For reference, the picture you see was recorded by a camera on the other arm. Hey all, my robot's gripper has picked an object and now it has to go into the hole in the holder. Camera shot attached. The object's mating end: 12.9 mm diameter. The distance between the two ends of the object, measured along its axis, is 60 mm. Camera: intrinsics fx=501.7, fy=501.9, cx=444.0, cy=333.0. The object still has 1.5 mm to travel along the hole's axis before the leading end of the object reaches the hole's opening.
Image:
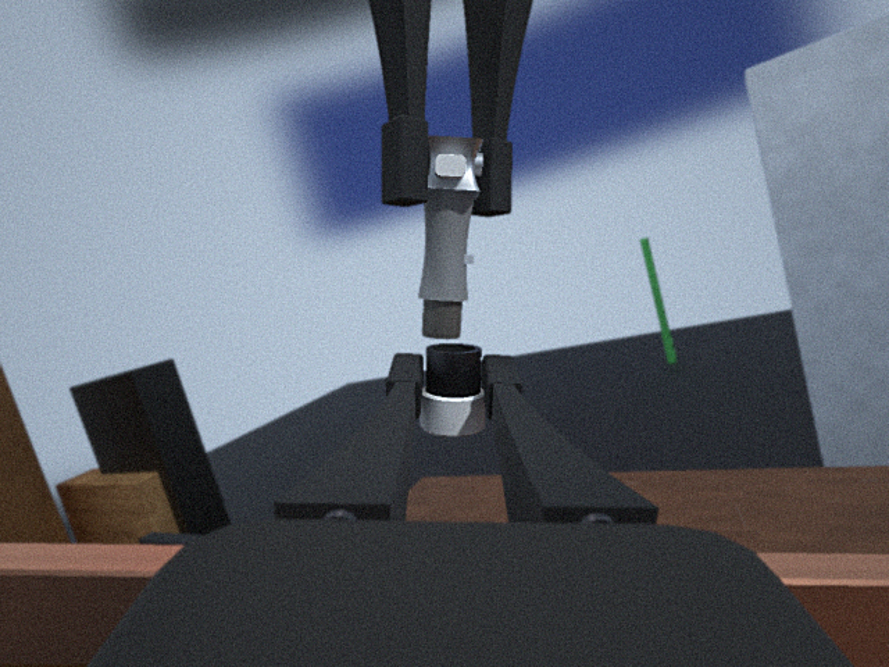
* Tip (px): (441, 336)
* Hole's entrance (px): (453, 348)
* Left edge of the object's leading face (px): (422, 335)
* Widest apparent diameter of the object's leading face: 37 px
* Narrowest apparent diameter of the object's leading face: 5 px
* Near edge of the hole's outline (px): (454, 352)
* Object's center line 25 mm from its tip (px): (445, 259)
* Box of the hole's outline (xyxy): [432, 344, 475, 352]
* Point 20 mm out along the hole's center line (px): (455, 282)
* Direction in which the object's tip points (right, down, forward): [-0.05, 0.99, 0.13]
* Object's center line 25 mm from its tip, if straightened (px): (442, 259)
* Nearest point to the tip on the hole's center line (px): (453, 343)
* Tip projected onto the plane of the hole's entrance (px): (440, 341)
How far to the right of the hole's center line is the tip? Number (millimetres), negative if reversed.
-4.1
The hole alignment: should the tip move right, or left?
Right
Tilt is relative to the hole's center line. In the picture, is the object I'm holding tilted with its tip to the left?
Yes
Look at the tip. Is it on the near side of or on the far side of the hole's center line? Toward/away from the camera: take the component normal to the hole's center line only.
Far side
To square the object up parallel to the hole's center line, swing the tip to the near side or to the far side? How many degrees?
2° to the far side
